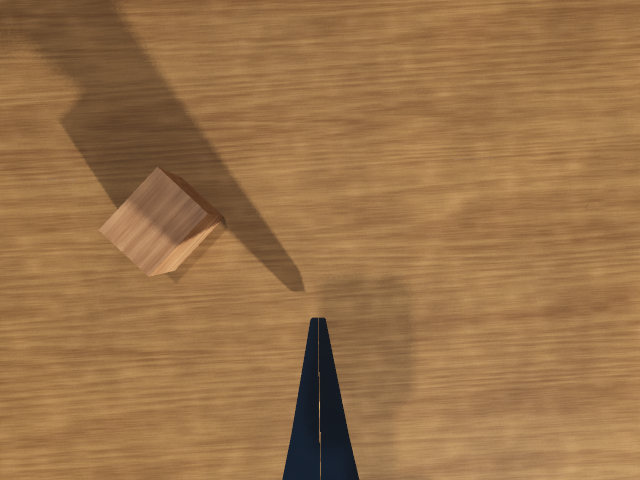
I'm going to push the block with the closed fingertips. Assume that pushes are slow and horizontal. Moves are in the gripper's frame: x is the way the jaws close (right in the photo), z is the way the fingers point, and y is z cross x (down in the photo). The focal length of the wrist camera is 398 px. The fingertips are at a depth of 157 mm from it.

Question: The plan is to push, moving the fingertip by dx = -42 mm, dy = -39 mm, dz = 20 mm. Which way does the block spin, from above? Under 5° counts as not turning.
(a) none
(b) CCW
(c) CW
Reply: b

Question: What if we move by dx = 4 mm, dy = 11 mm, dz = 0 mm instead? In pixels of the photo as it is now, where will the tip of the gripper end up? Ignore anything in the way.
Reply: (329, 343)
